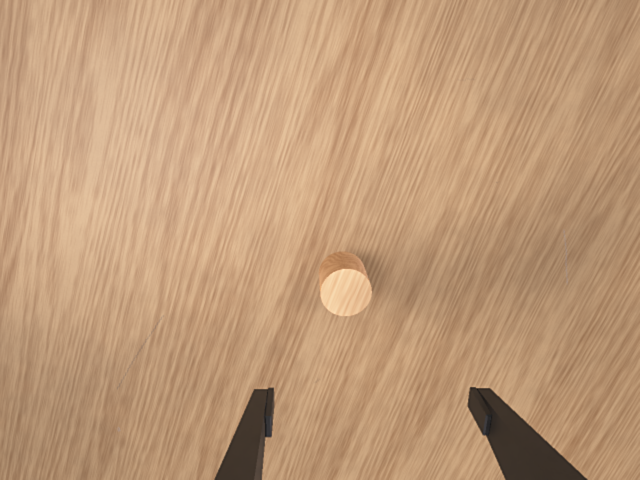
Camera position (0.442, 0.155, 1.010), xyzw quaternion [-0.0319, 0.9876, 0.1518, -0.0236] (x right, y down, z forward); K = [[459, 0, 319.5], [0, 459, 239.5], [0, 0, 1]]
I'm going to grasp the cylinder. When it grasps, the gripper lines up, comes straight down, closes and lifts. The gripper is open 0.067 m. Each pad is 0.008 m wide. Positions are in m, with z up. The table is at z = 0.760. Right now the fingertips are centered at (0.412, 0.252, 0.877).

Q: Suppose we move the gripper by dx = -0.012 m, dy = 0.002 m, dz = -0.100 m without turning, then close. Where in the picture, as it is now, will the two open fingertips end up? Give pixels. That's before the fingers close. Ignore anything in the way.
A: (306, 287) and (426, 288)

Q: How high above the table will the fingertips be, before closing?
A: 0.016 m

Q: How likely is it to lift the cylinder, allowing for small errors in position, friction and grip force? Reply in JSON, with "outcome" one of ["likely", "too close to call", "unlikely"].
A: {"outcome": "likely"}

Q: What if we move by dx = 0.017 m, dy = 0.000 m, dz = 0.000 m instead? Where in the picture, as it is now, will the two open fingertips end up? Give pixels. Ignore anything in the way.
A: (224, 394) and (419, 393)

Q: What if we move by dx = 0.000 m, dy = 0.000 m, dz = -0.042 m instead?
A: (279, 335) and (434, 335)

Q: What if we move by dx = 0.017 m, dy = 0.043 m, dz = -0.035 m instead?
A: (235, 428) and (386, 427)

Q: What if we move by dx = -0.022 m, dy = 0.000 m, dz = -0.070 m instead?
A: (327, 308) and (462, 308)

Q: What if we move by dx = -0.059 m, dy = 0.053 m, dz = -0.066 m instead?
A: (390, 407) and (516, 407)

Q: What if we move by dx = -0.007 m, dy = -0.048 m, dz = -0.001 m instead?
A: (302, 264) and (513, 265)

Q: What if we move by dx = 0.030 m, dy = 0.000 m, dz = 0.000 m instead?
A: (185, 393) and (382, 392)

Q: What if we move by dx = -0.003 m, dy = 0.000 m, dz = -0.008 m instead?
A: (285, 382) and (469, 381)
